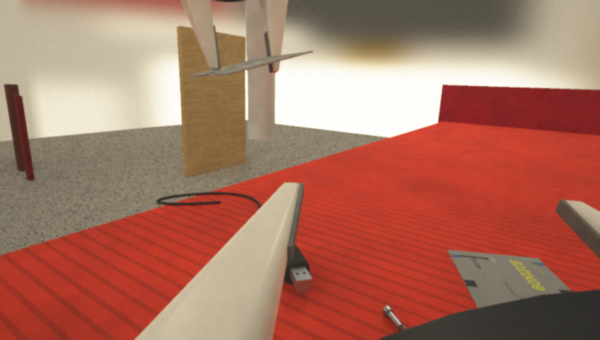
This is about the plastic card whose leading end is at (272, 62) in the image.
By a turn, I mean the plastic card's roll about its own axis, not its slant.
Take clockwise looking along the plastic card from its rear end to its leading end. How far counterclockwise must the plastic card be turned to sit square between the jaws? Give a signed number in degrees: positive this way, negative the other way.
16.0

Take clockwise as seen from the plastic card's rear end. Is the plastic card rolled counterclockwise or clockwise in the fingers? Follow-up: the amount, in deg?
clockwise, 16.0 degrees
